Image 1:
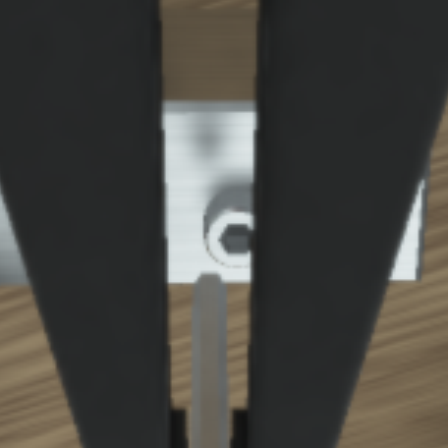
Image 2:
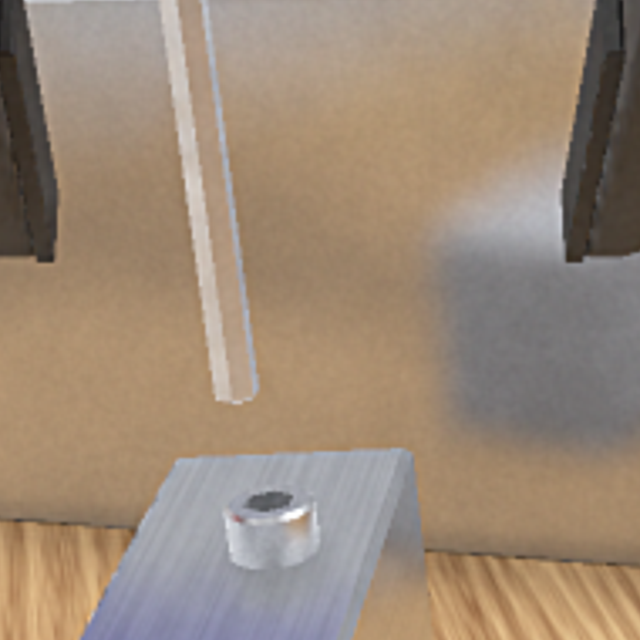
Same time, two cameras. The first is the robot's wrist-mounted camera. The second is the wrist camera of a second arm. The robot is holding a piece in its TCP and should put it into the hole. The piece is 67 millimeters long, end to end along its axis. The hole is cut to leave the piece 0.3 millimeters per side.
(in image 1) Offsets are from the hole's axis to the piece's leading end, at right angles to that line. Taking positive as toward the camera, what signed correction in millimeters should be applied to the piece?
-0.7 mm
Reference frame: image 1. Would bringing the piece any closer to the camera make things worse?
Yes
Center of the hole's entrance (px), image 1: (237, 239)
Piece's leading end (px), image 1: (209, 285)
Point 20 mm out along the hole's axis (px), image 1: (239, 332)
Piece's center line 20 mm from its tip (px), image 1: (209, 385)
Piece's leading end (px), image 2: (237, 396)
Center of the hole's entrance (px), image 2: (268, 501)
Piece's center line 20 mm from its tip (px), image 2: (206, 166)
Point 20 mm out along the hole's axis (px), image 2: (239, 283)
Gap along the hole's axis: 11.1 mm
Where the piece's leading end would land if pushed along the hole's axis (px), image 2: (254, 517)
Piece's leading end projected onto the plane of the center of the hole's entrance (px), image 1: (209, 234)
